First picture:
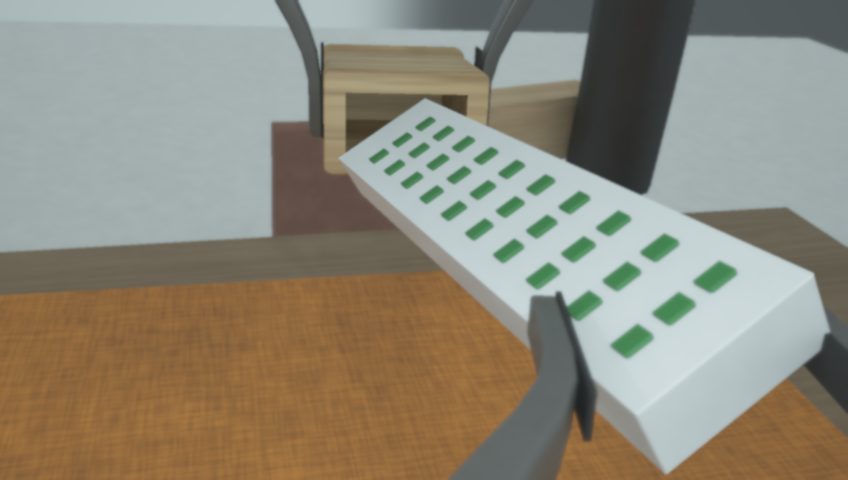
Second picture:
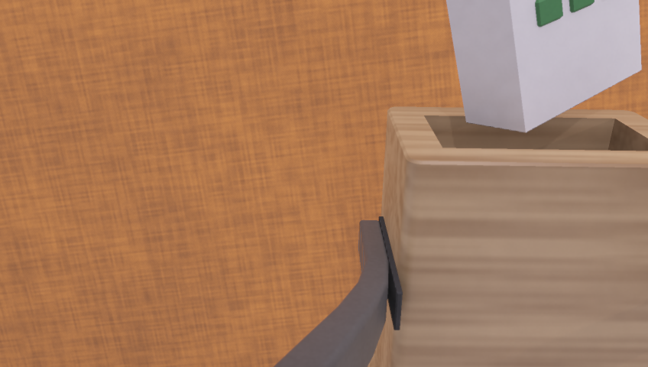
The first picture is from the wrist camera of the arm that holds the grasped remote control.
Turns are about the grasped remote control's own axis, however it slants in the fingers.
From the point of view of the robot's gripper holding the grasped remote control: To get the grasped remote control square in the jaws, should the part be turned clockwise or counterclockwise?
clockwise
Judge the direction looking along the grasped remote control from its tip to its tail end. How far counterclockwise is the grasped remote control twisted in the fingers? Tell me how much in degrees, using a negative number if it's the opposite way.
-32
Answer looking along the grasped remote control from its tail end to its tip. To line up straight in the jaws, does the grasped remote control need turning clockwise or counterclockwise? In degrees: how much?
32 degrees clockwise
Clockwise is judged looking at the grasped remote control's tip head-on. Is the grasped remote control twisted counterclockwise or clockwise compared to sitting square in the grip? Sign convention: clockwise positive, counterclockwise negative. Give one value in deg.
+32
